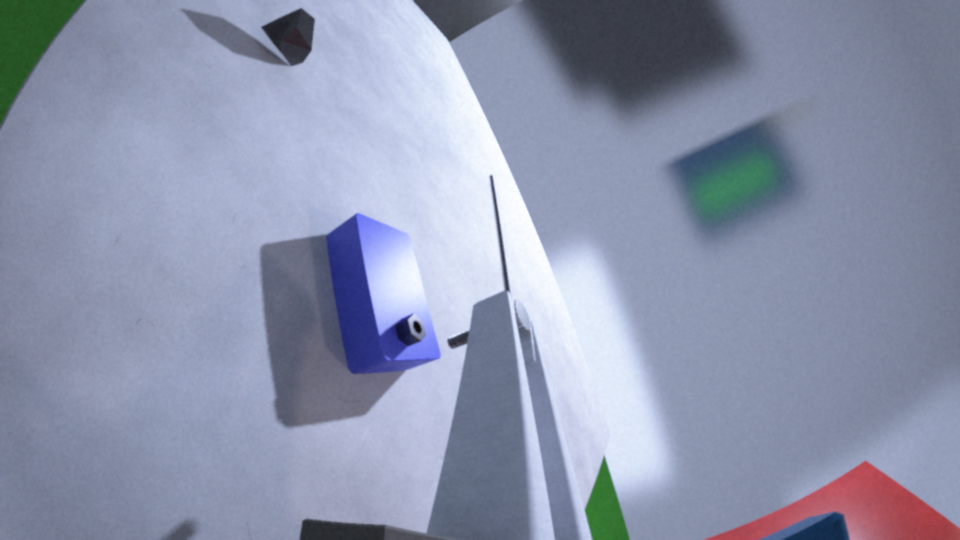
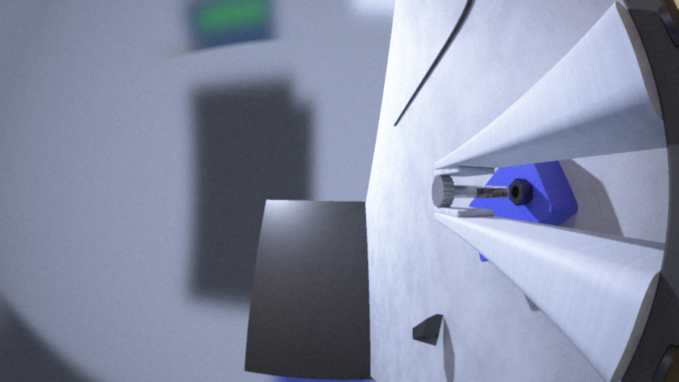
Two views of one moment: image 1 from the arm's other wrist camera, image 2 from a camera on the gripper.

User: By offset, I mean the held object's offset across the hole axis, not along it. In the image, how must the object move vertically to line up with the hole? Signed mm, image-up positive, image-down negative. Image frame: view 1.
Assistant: +11.5 mm
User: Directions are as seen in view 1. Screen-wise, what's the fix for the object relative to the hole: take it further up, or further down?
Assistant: Take it further up on the screen.
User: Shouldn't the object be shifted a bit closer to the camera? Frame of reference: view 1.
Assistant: No
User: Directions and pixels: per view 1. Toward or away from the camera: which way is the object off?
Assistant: Toward the camera
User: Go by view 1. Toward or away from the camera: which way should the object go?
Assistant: Away from the camera
